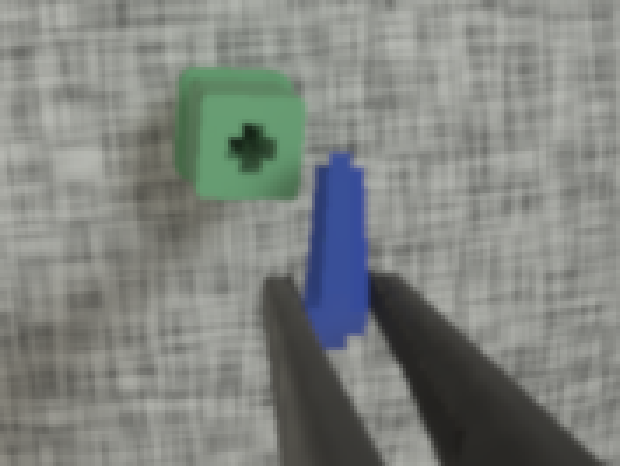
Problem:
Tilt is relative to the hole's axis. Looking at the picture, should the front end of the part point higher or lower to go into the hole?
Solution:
lower
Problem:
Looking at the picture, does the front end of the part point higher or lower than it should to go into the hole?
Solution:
higher
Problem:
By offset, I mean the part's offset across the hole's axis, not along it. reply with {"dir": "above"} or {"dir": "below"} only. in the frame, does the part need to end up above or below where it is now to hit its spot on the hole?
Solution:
{"dir": "above"}
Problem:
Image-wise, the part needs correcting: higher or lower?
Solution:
Higher
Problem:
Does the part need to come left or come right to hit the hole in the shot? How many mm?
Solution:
Left, 15 mm
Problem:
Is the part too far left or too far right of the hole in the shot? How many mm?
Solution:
Right, 15 mm
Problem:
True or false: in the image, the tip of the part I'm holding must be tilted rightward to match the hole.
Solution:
False
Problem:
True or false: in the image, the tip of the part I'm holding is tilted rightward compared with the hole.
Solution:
True
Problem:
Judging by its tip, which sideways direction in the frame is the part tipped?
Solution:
Right
